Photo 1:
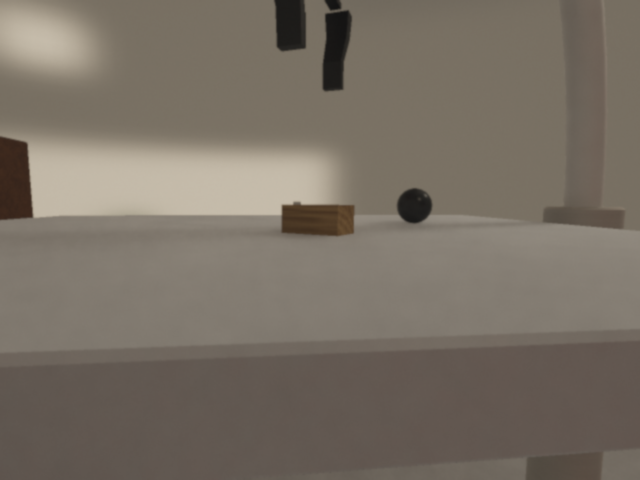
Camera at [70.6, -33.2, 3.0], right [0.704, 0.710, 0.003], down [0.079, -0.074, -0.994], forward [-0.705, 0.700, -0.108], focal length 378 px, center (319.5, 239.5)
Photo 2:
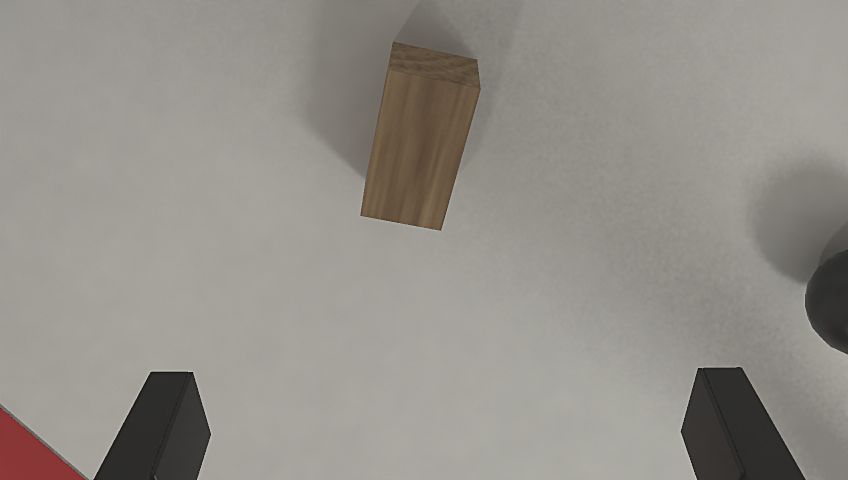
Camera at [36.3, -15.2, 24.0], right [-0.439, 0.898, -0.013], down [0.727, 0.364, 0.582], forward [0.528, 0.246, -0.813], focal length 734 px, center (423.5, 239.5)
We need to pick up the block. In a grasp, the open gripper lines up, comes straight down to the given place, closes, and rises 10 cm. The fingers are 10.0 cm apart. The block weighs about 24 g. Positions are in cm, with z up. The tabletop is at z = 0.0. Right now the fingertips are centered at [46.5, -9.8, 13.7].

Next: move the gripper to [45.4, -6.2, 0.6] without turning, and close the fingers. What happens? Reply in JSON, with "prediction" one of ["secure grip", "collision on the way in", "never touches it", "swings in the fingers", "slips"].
{"prediction": "collision on the way in"}

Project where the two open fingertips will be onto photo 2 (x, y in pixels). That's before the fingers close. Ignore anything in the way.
[404, 135] and [687, 131]

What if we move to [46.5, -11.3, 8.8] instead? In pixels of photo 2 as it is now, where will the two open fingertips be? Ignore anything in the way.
[196, 241] and [587, 236]

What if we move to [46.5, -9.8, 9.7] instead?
[243, 282] and [643, 277]
